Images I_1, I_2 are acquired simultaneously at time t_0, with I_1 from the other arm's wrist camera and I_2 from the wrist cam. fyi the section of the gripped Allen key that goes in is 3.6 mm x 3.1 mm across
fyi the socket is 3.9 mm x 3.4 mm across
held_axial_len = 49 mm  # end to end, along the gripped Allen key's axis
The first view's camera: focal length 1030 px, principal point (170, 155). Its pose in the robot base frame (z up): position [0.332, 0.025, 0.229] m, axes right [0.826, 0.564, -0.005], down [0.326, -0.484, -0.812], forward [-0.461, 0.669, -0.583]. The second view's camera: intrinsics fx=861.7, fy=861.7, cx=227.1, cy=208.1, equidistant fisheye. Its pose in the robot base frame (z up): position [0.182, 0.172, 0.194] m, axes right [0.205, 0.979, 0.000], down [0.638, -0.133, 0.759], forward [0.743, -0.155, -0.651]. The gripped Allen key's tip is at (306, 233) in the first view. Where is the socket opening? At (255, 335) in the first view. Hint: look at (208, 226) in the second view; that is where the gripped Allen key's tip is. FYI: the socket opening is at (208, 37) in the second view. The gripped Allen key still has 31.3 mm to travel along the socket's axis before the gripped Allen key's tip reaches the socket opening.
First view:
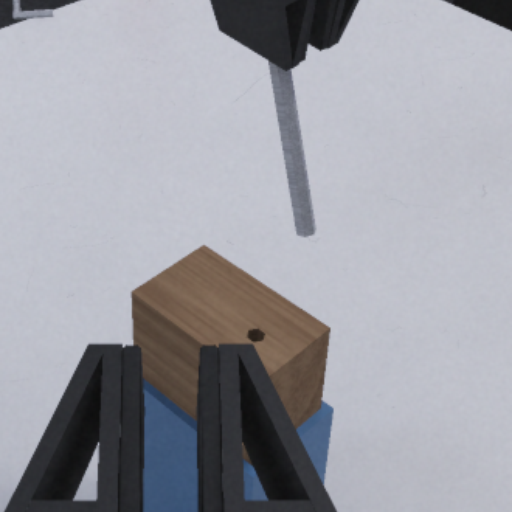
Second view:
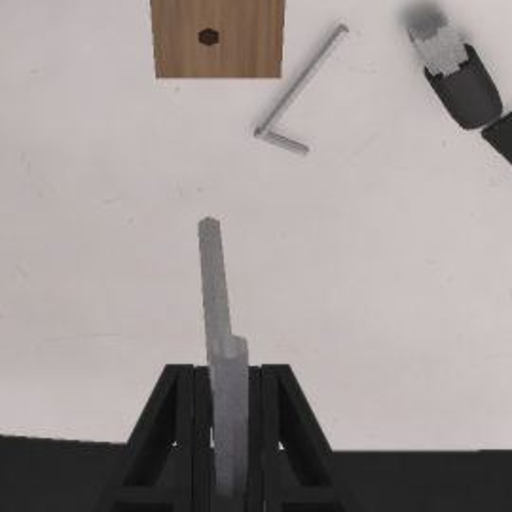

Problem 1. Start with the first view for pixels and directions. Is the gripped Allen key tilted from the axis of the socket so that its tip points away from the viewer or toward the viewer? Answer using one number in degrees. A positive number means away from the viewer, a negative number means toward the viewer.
-15
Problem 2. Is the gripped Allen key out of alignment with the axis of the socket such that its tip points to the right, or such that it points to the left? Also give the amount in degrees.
right, 13 deg
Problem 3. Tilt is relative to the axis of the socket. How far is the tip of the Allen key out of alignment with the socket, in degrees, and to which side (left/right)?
13 degrees, right
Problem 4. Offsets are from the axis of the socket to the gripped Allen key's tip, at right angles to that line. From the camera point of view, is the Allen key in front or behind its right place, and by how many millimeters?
In front, 6 mm
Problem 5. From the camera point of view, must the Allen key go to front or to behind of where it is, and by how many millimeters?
To behind, 6 mm
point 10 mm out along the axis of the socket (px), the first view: (258, 297)
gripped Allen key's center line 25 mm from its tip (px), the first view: (284, 94)
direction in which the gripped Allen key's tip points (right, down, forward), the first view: [0.19, 0.93, 0.32]
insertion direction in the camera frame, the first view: [0.00, 0.81, 0.58]
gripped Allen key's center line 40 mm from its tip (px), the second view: (226, 422)
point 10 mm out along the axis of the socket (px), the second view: (207, 77)
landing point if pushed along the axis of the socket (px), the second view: (211, 82)
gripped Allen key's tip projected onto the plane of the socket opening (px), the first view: (294, 361)
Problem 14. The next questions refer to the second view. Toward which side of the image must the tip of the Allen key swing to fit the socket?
Right
